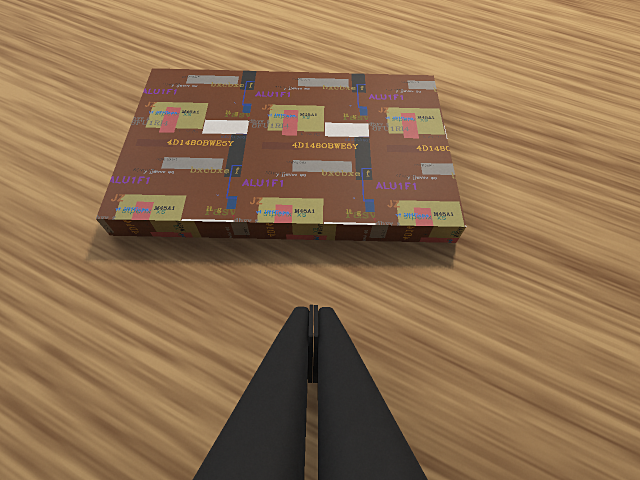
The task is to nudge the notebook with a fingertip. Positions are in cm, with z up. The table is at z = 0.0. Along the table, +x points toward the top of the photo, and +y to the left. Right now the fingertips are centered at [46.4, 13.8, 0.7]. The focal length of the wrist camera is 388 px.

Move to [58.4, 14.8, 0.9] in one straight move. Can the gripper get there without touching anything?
No.
